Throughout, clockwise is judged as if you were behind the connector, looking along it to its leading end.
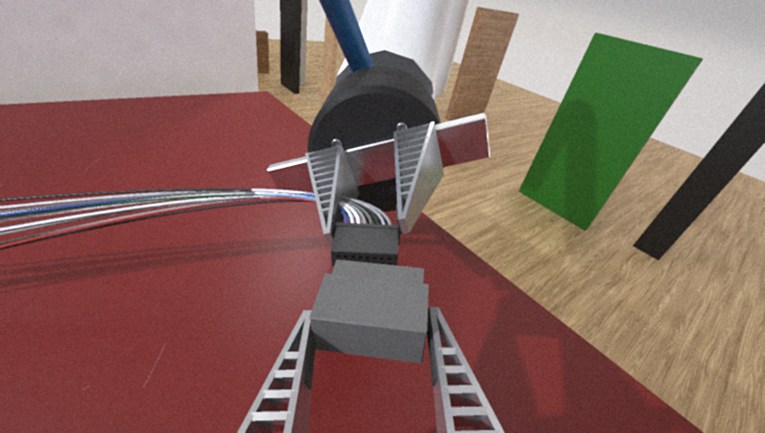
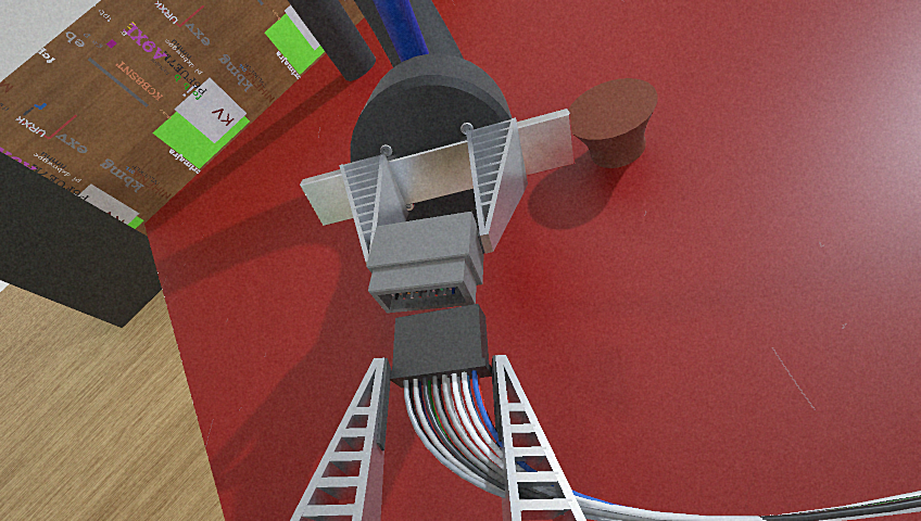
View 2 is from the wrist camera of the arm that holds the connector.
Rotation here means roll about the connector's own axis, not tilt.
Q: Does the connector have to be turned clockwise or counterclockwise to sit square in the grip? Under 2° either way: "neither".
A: Clockwise
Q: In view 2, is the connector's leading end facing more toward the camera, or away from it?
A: Away
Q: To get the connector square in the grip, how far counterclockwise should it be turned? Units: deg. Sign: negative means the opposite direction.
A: -16.8
